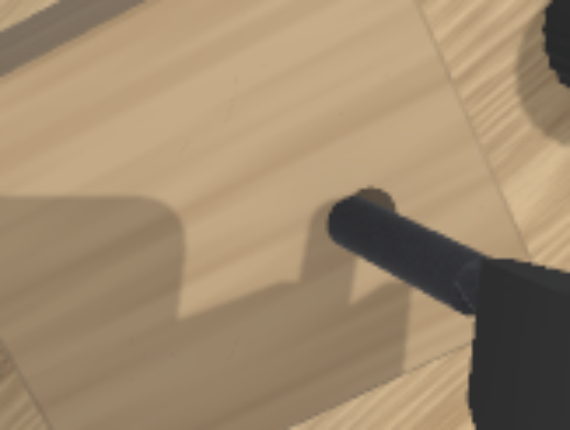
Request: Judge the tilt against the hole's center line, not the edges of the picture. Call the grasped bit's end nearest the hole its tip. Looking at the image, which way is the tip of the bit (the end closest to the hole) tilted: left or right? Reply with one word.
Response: left

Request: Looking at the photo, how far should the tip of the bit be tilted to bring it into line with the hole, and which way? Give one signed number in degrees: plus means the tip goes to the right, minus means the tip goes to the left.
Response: 13°

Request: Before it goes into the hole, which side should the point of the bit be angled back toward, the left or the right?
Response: It should be angled back toward the right.

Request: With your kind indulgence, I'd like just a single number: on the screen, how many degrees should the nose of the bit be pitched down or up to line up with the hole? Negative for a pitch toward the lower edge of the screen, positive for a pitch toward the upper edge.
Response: +2°

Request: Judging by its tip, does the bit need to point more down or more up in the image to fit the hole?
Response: up

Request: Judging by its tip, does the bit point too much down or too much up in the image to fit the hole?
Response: down

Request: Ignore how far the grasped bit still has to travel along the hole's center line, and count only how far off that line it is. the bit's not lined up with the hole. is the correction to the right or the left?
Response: to the right

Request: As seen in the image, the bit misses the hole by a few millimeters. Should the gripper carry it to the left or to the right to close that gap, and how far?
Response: To the right, 3.5 mm

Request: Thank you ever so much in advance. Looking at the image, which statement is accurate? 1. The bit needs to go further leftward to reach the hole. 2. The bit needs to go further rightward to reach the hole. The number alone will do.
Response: 2
